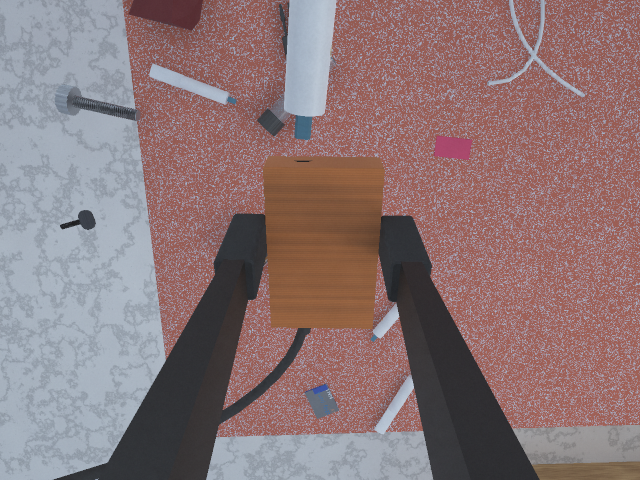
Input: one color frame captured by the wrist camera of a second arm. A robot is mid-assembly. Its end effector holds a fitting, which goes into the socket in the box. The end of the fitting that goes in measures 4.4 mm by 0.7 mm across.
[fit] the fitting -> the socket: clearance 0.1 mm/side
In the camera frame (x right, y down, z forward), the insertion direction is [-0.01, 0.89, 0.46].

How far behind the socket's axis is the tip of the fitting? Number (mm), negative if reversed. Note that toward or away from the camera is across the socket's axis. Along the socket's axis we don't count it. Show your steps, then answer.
Tip at (302, 138), socket at (302, 161)
Gap along the axis ≈ 6.5 mm
Pushed straight in, it lands at (302, 162)
Its miss has a component of 1.4 px toward the viewer
Scale that way ≈ 1.09 px/mm
Offset = 1.4 / 1.09 = 1.3 mm
Answer: -1.3
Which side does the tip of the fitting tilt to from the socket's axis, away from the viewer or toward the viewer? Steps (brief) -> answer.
If it were straight, the fitting would be seen about 76° from end-on
It's seen about 70° from end-on
Its back end leans 76 - 70 = 6° toward the viewer, so its tip points away from the viewer
Answer: away
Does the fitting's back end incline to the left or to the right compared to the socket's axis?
right
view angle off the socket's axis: 73 degrees
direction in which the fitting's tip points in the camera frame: [-0.10, 0.84, 0.54]
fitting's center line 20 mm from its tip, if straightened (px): (301, 58)
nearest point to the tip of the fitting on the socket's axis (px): (302, 137)
